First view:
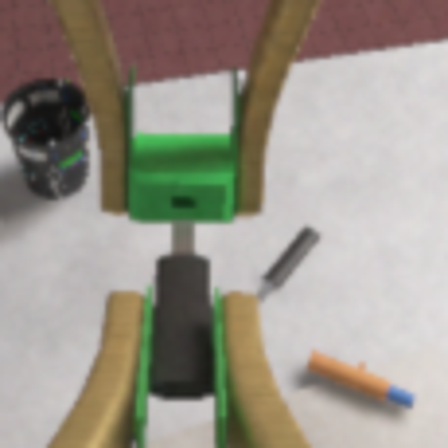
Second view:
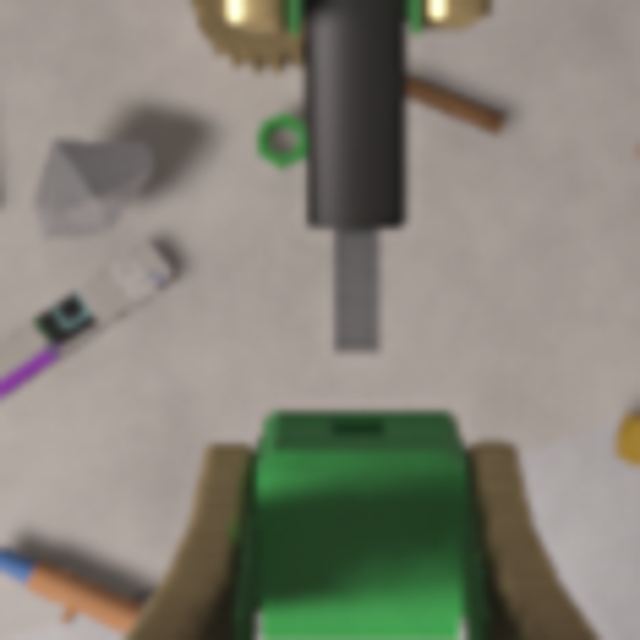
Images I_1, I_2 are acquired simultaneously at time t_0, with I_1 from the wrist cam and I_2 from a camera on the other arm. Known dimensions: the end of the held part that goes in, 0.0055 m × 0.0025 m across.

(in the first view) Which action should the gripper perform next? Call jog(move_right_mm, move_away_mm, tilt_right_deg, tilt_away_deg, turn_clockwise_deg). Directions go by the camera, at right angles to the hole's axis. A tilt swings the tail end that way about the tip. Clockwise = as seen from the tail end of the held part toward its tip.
jog(0.0, 0.0, 0, 0, 0)

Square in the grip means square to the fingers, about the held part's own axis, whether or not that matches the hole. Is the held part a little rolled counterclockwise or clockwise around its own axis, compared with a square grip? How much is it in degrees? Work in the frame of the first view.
Can't tell exactly from this view: somewhere between 27° clockwise and 19° counterclockwise. I'd look again from closer, or from another side.
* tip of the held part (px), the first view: (183, 225)
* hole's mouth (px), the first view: (183, 203)
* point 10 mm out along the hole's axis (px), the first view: (183, 222)
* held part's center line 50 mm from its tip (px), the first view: (181, 354)
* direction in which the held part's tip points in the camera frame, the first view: [0.01, -0.38, 0.92]
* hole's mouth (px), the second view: (357, 427)
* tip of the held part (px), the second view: (357, 348)
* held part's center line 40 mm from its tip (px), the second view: (355, 32)
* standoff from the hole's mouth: 11.3 mm
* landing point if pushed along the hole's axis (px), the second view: (357, 427)
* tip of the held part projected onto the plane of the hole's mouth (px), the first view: (183, 203)
